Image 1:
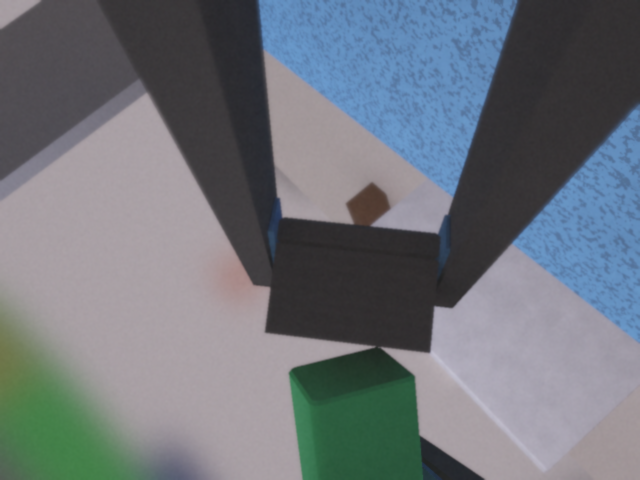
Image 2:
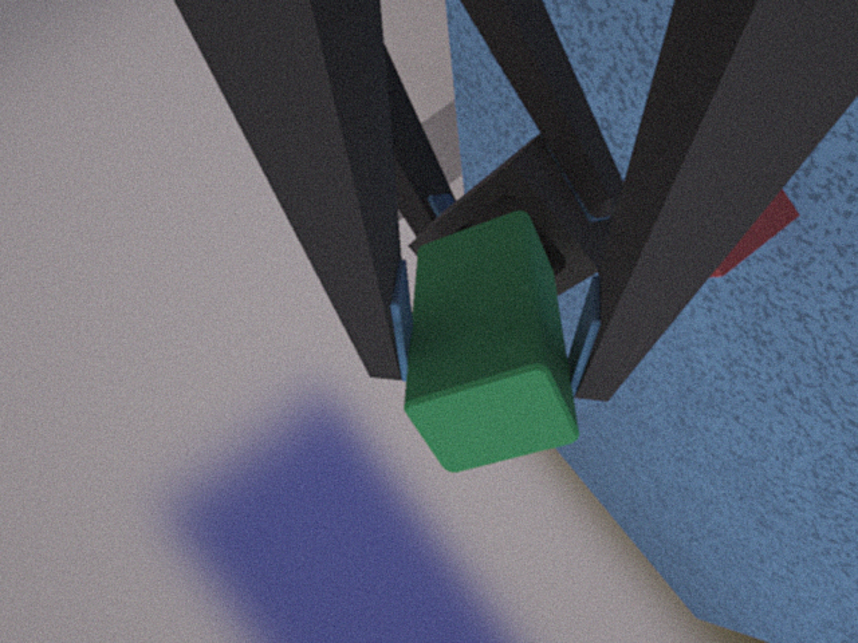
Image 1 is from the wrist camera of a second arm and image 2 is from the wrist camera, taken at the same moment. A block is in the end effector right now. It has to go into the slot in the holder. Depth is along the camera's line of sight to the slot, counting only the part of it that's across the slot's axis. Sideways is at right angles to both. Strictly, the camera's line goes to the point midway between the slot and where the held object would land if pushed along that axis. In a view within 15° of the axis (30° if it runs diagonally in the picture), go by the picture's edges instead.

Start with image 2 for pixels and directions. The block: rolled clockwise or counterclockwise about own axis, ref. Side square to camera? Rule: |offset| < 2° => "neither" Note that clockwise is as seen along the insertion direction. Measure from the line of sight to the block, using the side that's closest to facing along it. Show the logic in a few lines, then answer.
Across its tip, its midline runs from (436, 280) to (538, 244)
Square to the camera, that would run from (431, 265) to (541, 260)
So it's rolled about 20° counterclockwise
=> counterclockwise
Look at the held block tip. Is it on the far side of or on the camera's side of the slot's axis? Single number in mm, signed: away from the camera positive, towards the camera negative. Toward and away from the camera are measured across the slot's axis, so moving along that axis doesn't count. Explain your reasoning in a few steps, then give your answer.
Image 2: tip at (486, 262), slot at (498, 257)
Image 1: tip at (349, 371), slot at (346, 340)
Let g be the gap along the axis, d the offset away from image 2's camera, and s the offset to the right in image 2
s ≈ -1.2 mm
In image 2 it looks 2.3 mm out along the axis: 0.56 g + 0.83 d + 0.01 s = 2.3
In image 1 it looks 6.6 mm out along the axis: 1.0 g - 0.01 d - 0.04 s = 6.6
Solving: g = 6.5 mm, d = -1.6 mm
=> -1.6
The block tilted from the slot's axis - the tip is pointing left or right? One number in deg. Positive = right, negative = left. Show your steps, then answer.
Tip at (486, 262)
30 mm back along its center line: (490, 363)
If it were straight, that would be at (422, 338)
The difference has a component of 67.3 px right
At about 5.79 px/mm, that's 67.3 / 5.79 = 11.6 mm
Its tail end leans asin(11.6 / 30) = 23° that way, so its tip points left
=> -23
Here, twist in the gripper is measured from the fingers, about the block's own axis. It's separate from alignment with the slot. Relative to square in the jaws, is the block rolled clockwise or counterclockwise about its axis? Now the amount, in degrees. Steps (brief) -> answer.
Across its tip, its midline runs from (436, 280) to (538, 244)
Square in the fingers, that would run from (431, 260) to (541, 264)
So it's rolled about 25° counterclockwise
=> counterclockwise, 25°
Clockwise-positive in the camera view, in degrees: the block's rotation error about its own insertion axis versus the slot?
22°
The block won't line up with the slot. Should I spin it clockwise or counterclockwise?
Spin it 22° counterclockwise.
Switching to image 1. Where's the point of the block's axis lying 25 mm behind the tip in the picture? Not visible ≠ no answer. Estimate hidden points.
(359, 472)
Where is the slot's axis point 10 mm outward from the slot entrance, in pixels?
(341, 385)
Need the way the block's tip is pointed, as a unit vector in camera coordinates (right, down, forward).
[-0.11, -0.97, -0.21]
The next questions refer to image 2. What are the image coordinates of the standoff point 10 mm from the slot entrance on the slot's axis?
(480, 279)
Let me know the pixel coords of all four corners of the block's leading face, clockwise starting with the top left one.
(418, 247), (523, 209), (552, 277), (452, 310)
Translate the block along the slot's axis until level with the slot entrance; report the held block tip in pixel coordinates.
(497, 249)
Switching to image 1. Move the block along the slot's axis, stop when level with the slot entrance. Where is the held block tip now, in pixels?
(352, 341)
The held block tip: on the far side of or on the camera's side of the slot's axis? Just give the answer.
camera's side
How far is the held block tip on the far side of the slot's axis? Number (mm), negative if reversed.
-1.6
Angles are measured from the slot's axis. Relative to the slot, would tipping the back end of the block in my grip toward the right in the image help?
No
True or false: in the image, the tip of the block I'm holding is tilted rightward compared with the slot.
False
